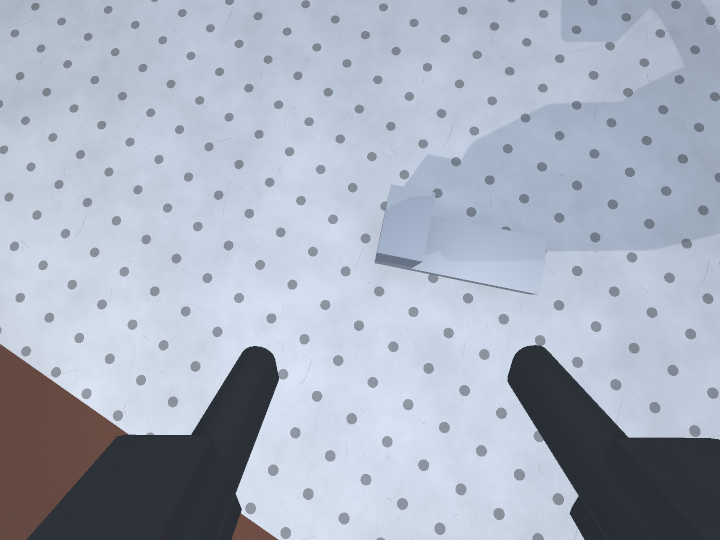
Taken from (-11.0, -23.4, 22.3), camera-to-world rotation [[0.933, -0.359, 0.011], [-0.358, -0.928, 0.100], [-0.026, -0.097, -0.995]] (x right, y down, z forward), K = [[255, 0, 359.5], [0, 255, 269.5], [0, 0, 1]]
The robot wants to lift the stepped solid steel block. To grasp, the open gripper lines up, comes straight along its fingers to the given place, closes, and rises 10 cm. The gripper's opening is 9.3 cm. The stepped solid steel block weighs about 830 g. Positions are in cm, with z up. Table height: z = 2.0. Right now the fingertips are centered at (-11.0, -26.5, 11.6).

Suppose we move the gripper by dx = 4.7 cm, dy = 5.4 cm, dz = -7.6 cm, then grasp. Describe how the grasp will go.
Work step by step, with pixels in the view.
Open fingertips: (350, 241) and (479, 239)
Their height above the table: 2.1 cm
Way in: clear.
The fingers overlap it by 3.6 cm from their tips.
Width at the pads: 3.1 cm
Once gripped, the pads press on it about 5° from head-on.
Weight: about 830 g
Center of mass: (434, 242)
The pads can hold that.
Answer: It's held firmly, and lifts cleanly.

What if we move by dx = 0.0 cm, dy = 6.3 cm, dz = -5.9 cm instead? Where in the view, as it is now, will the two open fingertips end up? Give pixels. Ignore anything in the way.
(277, 249) and (418, 247)

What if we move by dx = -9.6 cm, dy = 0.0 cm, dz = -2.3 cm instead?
(112, 423) and (299, 424)
